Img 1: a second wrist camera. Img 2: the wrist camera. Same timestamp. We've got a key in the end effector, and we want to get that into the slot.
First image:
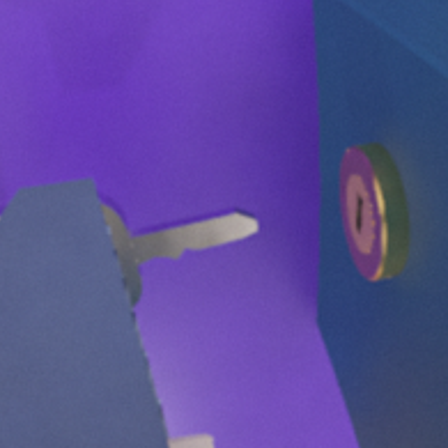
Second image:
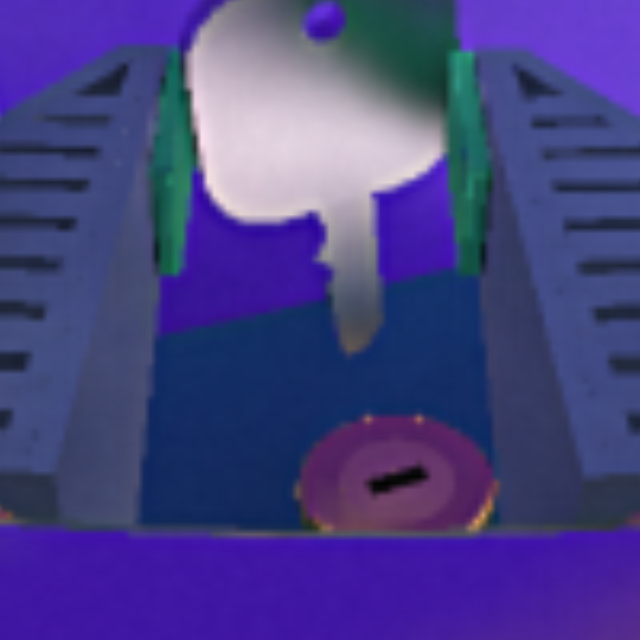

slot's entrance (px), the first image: x=359, y=214
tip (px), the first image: x=255, y=222
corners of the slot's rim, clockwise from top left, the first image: x=357, y=191, x=363, y=199, x=361, y=236, x=356, y=227
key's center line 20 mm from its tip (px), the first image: x=138, y=248
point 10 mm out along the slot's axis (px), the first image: x=299, y=225
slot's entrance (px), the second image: x=397, y=480
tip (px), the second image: x=352, y=344
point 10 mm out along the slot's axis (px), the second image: x=400, y=418
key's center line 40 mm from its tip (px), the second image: x=319, y=26
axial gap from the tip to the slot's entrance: 15.8 mm
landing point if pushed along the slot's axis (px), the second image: x=349, y=445
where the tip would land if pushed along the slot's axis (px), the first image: x=345, y=206
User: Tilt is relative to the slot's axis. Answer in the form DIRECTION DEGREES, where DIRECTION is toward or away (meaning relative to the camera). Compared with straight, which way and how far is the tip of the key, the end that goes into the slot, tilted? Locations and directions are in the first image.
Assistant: toward 3
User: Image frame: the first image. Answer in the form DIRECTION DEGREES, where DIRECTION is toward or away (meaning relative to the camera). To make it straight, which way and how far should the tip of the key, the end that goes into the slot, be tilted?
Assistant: away 3
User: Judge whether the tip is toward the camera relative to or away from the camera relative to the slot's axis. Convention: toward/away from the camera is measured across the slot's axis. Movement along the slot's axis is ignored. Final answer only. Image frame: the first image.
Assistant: away
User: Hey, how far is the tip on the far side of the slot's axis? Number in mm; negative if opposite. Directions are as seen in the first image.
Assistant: 7.3
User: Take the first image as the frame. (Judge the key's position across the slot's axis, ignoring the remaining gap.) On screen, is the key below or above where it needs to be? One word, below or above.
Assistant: above
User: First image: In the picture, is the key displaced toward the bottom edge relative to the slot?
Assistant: No
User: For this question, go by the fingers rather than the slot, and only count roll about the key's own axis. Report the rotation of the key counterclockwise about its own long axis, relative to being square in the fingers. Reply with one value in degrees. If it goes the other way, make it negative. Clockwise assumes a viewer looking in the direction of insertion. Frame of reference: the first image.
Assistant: 21
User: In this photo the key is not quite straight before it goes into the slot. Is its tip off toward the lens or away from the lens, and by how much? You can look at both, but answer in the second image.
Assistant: Away from the lens, 2°
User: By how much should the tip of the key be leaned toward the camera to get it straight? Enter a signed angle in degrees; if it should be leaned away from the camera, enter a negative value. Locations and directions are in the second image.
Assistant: 2°
